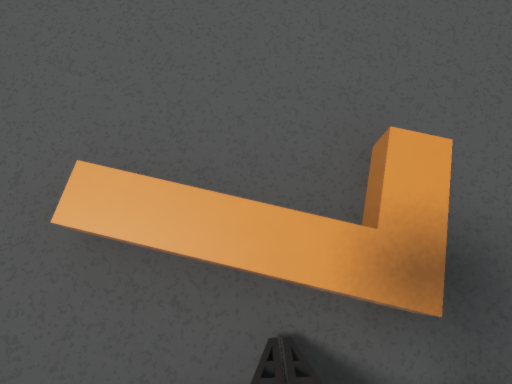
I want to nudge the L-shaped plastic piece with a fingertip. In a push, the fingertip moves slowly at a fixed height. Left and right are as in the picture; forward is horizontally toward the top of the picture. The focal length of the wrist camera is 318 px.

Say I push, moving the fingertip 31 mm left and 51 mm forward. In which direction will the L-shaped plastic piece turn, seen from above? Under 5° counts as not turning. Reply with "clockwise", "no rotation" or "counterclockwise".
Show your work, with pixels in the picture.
The push goes from (279, 347) to (199, 206).
In the picture, it goes mostly up.
The center of mass is at (286, 226).
The push's line passes left of the center of mass.
Pushing up, left of the center of mass, turns it clockwise.
Answer: clockwise

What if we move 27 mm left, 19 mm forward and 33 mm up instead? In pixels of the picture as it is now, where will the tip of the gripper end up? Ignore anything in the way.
(189, 293)
